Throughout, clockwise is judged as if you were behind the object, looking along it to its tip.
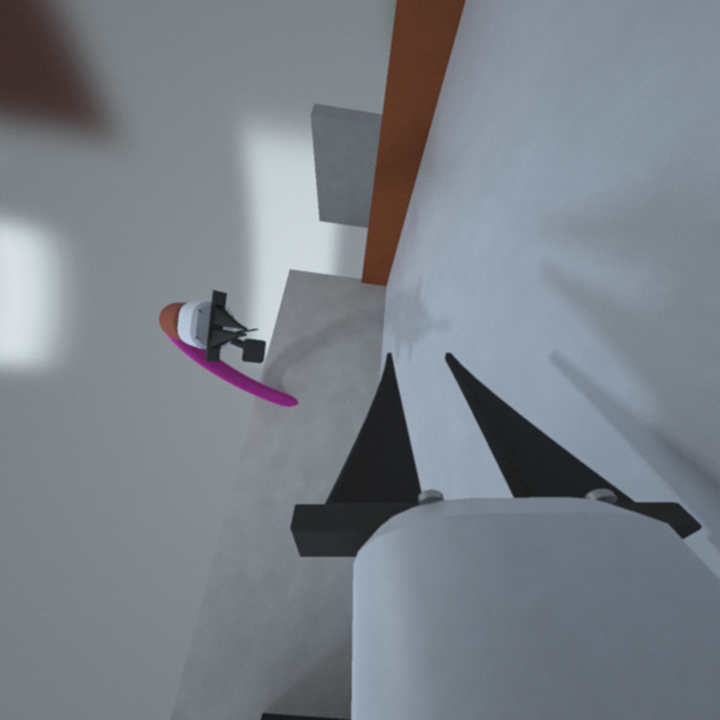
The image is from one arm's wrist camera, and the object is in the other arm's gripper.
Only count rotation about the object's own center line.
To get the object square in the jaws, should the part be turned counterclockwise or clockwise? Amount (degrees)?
Counterclockwise, 19 degrees

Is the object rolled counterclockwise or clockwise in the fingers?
Clockwise
